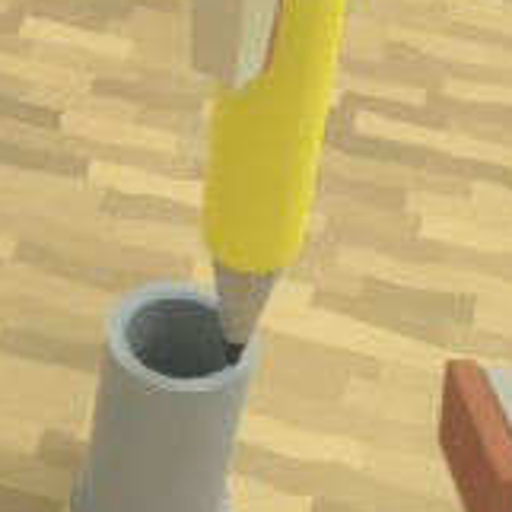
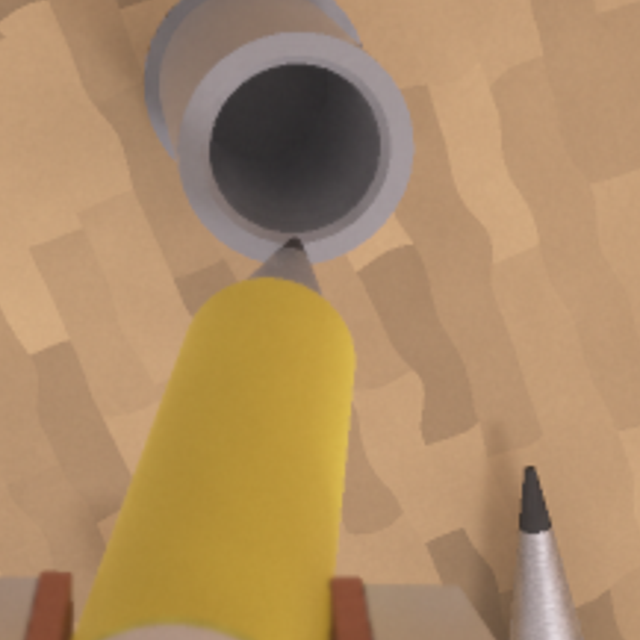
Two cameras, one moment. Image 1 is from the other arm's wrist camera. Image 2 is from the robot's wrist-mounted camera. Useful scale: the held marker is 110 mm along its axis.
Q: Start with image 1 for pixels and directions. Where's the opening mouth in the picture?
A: [181, 333]
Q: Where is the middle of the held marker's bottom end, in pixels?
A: [232, 362]
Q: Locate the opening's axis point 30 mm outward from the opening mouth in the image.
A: [205, 203]
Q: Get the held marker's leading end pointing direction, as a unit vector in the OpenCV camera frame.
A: [-0.02, 0.66, 0.75]
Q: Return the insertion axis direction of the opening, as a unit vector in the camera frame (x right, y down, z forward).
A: [-0.10, 0.78, 0.62]
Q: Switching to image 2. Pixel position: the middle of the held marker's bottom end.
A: [295, 244]
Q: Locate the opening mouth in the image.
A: [296, 151]
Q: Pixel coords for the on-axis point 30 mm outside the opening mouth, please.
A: [334, 216]
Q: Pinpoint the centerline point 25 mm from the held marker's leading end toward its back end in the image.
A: [278, 318]
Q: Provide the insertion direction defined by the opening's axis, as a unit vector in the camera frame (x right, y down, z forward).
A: [-0.08, -0.30, 0.95]
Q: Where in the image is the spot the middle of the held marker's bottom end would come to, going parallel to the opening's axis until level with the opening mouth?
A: [294, 243]
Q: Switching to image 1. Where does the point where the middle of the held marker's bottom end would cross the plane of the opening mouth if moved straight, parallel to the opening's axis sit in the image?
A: [232, 363]
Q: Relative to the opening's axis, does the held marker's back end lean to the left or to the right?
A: left
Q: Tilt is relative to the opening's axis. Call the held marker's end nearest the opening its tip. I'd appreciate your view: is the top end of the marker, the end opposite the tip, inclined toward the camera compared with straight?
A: Yes
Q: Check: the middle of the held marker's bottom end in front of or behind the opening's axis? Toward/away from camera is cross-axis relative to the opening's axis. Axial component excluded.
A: in front
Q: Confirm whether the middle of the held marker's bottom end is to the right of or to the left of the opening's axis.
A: right
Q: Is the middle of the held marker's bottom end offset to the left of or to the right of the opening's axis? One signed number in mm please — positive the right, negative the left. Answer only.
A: 9
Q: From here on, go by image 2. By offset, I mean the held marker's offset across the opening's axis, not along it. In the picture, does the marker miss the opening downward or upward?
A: It misses downward in the picture.
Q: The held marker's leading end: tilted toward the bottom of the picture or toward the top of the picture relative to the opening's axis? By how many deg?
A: 2° up
